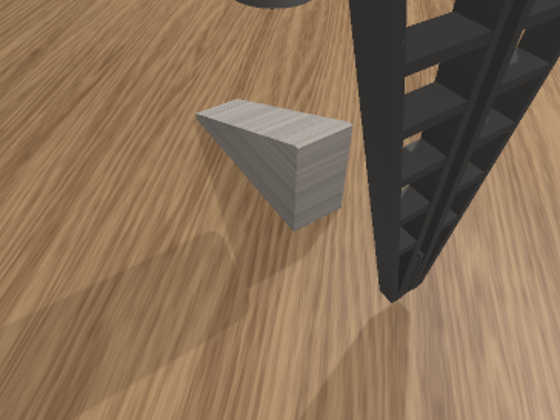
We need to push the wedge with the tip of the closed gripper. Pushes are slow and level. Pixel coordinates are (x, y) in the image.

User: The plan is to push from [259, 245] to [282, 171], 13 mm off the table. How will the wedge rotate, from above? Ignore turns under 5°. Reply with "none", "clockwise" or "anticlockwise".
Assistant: anticlockwise
